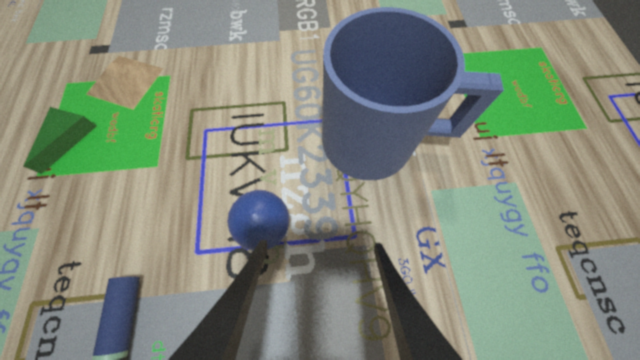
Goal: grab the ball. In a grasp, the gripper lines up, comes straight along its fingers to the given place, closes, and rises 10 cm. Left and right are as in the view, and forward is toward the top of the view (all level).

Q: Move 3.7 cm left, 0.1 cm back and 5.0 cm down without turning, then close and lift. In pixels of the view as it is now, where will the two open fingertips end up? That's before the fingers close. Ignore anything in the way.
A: (223, 257) and (302, 258)

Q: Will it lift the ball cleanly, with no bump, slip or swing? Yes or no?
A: No

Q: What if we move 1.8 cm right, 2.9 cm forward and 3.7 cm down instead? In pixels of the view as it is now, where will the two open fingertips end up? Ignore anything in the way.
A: (308, 207) and (387, 209)

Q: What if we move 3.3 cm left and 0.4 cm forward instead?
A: (200, 234) and (305, 237)
